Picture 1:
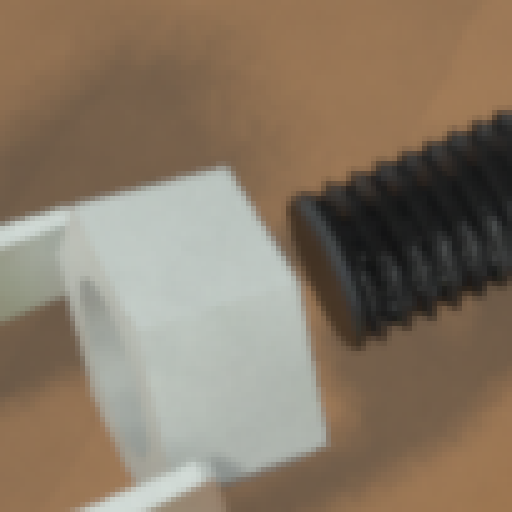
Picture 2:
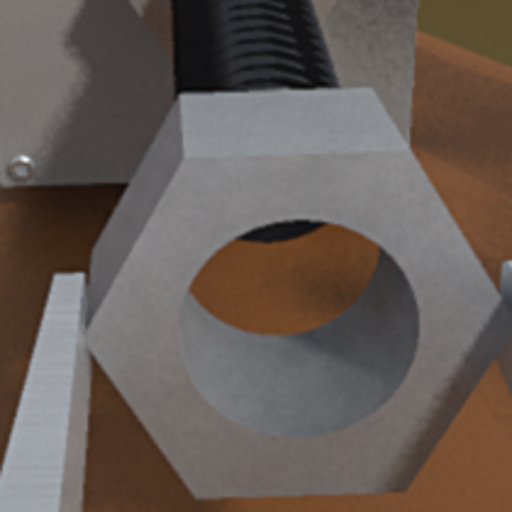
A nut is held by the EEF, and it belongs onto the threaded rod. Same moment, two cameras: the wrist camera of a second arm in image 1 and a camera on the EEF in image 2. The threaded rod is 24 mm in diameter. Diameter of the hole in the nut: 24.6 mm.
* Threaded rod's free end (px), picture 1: [320, 276]
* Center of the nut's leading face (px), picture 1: [259, 322]
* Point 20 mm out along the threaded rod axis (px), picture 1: [182, 335]
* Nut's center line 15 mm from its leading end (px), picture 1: [153, 355]
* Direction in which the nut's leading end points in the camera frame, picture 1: [0.85, -0.28, 0.45]
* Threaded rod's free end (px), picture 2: [269, 171]
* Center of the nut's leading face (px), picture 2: [277, 243]
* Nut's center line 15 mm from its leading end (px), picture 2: [292, 305]
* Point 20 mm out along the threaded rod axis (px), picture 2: [287, 269]
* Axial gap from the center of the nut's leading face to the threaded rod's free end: 9.6 mm
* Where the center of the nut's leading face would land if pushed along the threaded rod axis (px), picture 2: [269, 197]
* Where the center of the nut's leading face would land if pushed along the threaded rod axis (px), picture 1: [324, 294]

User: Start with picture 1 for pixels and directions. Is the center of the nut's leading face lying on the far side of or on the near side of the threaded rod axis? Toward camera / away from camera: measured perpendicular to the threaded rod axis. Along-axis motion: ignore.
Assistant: Far side

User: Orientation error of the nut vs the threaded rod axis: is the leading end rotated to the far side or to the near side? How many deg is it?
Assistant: 8.5 deg to the far side

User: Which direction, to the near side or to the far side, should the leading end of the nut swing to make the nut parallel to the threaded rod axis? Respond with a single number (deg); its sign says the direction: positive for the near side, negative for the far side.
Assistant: 8.5

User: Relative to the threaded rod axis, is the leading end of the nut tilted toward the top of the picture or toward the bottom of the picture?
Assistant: Down

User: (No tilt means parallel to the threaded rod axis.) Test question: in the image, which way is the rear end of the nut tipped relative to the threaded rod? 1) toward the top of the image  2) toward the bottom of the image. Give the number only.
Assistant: 1
